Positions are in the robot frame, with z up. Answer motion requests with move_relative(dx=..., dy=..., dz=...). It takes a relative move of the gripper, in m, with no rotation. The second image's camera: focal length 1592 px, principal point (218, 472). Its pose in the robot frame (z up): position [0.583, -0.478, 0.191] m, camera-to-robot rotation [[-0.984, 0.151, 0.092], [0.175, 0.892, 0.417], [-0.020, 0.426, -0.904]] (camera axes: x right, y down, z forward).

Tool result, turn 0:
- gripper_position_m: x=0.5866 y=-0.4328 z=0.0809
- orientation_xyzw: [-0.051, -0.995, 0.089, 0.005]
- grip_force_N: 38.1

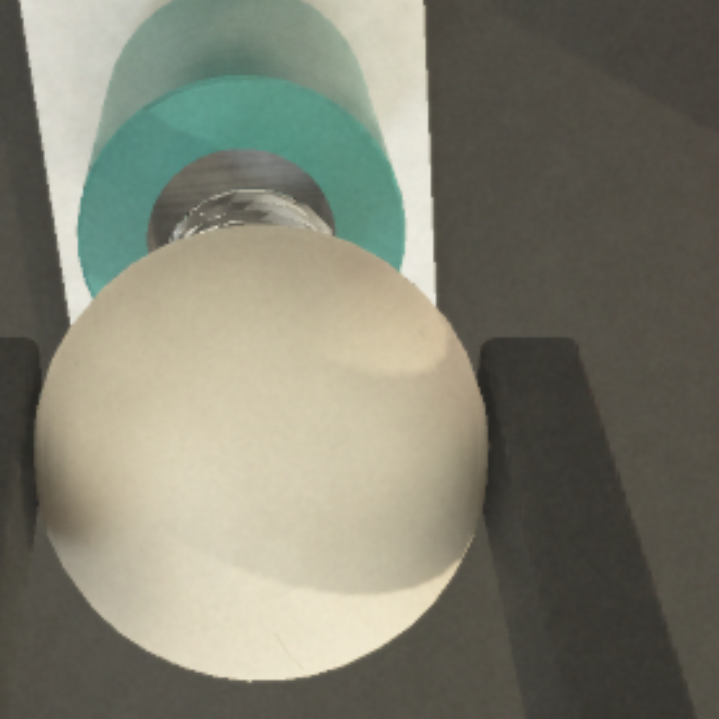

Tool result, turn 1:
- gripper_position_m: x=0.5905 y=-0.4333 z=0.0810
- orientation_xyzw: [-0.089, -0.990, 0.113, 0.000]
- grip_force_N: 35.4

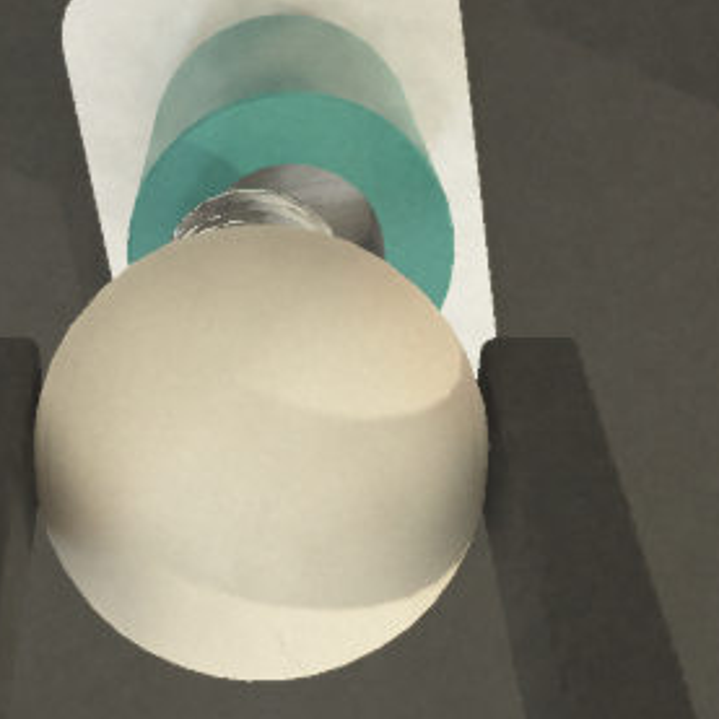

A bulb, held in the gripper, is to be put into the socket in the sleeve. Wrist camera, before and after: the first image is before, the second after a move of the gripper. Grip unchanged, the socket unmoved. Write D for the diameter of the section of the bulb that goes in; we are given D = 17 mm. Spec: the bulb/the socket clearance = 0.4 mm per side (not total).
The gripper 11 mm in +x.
move_relative(dx=0.0110, dy=0.0000, dz=0.0000)

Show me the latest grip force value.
35.4 N
